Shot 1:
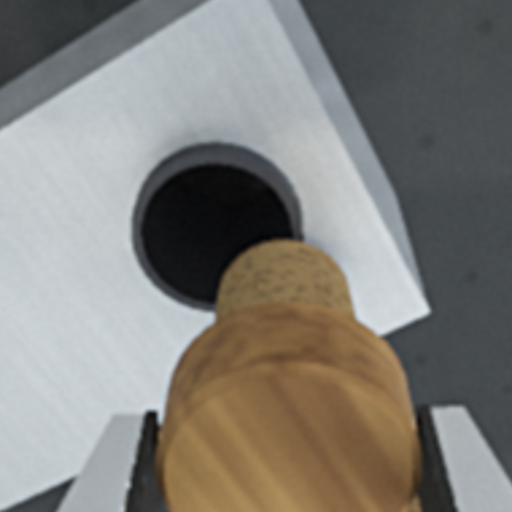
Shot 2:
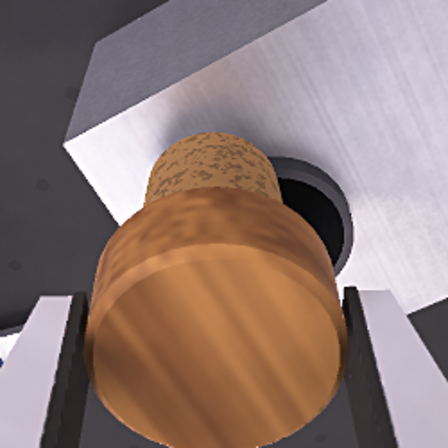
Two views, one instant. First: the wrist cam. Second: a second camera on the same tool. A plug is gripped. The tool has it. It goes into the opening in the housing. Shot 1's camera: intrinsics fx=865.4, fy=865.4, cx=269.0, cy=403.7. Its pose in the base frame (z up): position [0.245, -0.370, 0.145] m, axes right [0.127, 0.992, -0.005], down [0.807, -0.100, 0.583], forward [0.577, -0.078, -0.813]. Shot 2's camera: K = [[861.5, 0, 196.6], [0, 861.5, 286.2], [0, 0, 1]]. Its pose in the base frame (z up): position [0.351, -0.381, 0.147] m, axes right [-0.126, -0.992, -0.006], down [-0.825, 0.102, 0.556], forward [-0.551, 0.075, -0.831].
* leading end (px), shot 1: (284, 301)
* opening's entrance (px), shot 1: (217, 237)
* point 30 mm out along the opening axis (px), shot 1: (200, 369)
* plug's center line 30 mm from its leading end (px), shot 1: (287, 446)
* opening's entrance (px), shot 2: (274, 240)
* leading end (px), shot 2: (212, 192)
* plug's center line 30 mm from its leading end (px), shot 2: (215, 330)
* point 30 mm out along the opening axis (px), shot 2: (293, 382)
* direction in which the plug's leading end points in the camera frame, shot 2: [0.01, -0.56, 0.83]
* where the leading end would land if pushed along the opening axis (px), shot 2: (212, 187)
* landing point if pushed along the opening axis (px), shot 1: (284, 295)

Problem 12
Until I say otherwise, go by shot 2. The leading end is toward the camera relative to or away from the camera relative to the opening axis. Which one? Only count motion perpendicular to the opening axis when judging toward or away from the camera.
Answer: toward

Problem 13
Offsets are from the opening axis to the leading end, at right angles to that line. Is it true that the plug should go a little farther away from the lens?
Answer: Yes

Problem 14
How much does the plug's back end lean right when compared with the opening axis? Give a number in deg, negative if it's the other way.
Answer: 0
